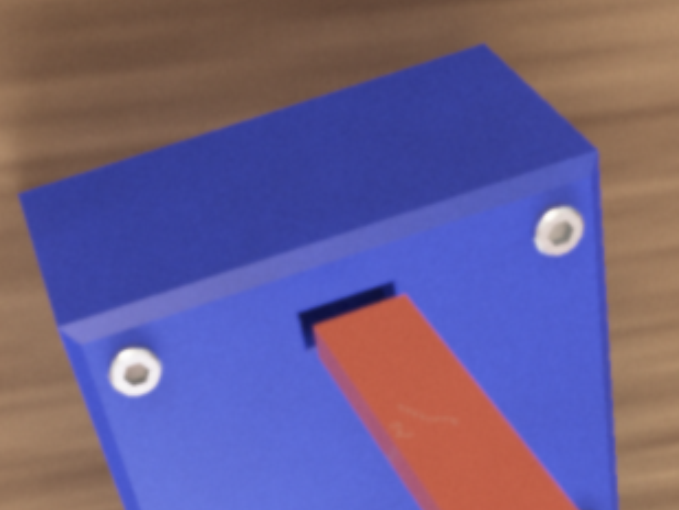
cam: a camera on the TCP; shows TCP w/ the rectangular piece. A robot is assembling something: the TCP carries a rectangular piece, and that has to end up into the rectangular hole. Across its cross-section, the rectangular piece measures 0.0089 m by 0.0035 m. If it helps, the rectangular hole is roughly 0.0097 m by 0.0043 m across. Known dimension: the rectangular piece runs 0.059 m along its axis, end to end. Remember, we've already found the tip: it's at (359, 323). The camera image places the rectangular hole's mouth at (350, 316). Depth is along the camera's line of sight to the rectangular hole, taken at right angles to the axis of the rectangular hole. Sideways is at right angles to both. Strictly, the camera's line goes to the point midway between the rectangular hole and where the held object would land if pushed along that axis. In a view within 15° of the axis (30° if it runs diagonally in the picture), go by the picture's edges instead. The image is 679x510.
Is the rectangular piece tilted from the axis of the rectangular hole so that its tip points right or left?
left
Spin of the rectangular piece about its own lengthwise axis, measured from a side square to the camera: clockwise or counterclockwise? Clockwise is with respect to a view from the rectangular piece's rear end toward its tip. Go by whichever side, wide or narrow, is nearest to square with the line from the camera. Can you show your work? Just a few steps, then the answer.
Across its tip, its midline runs from (319, 337) to (400, 308)
Square to the camera, that would run from (324, 349) to (395, 295)
So it's rolled about 23° clockwise
Answer: clockwise
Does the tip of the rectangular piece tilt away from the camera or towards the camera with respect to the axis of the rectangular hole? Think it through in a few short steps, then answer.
Tip at (359, 323)
20 mm back along its center line: (452, 449)
If it were straight, that would be at (434, 443)
The difference has a component of 15.8 px away from the camera
At about 9.5 px/mm, that's 15.8 / 9.5 = 1.7 mm
Its rear end leans asin(1.7 / 20) = 5° that way, so its tip points towards the camera
Answer: towards
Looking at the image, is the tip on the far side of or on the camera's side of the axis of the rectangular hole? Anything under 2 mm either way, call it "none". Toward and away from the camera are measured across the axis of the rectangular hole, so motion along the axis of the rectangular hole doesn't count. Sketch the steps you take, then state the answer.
Tip at (359, 323), rectangular hole at (350, 316)
Gap along the axis ≈ 7.5 mm
Pushed straight in, it lands at (336, 284)
Its miss has a component of 35.0 px towards the camera
Scale that way ≈ 8.91 px/mm
Offset = 35.0 / 8.91 = 3.9 mm
Answer: camera's side
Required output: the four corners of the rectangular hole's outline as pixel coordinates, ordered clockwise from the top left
(298, 313), (394, 281), (401, 319), (307, 351)
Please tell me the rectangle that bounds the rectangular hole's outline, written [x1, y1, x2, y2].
[298, 281, 401, 351]
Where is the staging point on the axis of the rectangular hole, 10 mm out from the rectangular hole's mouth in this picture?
(383, 369)
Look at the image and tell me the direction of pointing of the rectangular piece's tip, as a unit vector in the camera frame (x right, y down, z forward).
[-0.34, -0.65, 0.68]
